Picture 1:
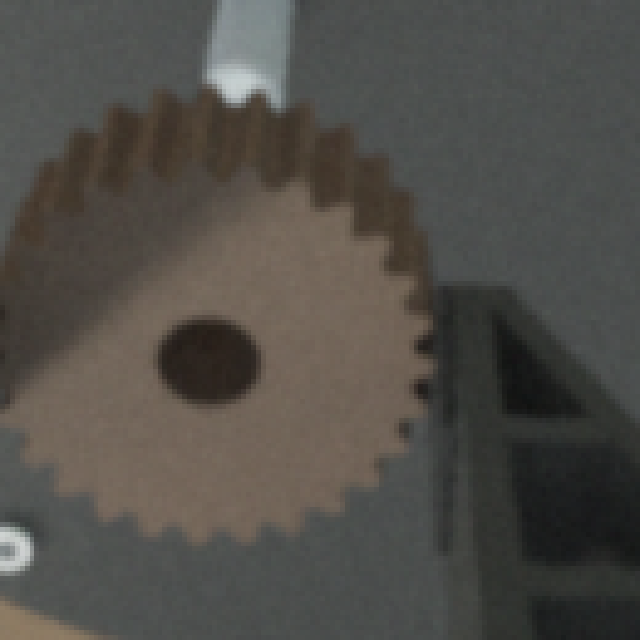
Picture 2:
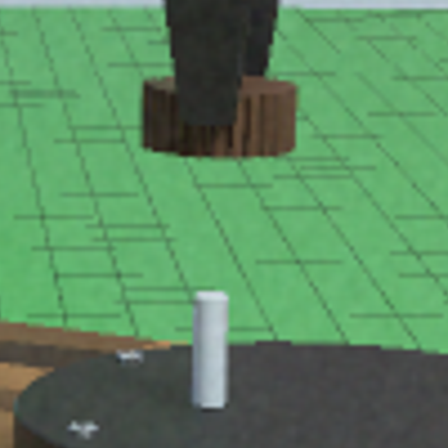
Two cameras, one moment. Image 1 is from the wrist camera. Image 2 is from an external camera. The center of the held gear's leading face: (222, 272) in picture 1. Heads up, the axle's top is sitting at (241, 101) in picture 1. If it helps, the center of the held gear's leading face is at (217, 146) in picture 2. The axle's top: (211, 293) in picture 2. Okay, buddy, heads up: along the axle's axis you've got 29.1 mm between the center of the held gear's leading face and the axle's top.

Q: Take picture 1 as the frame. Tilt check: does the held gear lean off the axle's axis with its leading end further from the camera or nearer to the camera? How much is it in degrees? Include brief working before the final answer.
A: If it were straight, the held gear would be seen about 30° from end-on
It's seen about 30° from end-on
Its tail end leans 30 - 30 = 0°
Answer: 0°
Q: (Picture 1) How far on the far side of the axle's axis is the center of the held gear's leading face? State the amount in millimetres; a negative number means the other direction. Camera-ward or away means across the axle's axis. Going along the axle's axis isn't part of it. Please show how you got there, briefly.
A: Picture 1: leading end at (222, 272), axle at (241, 101)
Picture 2: leading end at (217, 146), axle at (211, 293)
Let g be the gap along the axis, d the offset away from picture 1's camera, and s the offset to the right in picture 1
s ≈ 0.6 mm
In picture 1 it looks 12.3 mm out along the axis: 0.42 g + 0.91 d = 12.3
In picture 2 it looks 28.6 mm out along the axis: 0.98 g - 0.06 d + 0.2 s = 28.6
Solving: g = 29.1 mm, d = 0.1 mm
Answer: 0.1
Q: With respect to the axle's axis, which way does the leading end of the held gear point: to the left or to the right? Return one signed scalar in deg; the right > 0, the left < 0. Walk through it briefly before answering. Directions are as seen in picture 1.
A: Leading end at (222, 272)
10 mm back along its center line: (211, 346)
If it were straight, that would be at (212, 345)
The difference has a component of 0.3 px to the left
At about 14.99 px/mm, that's 0.3 / 14.99 = 0.0 mm
Its tail end leans asin(0.0 / 10) = 0° that way
Answer: 0
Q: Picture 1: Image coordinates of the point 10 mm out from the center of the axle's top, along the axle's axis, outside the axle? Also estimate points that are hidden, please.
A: (233, 153)
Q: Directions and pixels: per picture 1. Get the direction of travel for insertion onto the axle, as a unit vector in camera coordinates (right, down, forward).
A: [-0.05, -0.44, 0.90]
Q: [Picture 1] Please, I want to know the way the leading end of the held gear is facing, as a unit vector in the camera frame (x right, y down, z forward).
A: [-0.05, -0.45, 0.89]
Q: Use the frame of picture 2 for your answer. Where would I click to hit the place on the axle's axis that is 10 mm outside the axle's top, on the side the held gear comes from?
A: (212, 243)
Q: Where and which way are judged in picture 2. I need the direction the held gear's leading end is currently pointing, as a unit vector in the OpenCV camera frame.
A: [0.00, 0.97, 0.23]
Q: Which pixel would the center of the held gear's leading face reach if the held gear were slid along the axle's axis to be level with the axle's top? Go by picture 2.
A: (212, 292)
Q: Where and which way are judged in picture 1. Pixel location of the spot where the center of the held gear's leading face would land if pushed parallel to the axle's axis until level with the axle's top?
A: (248, 103)
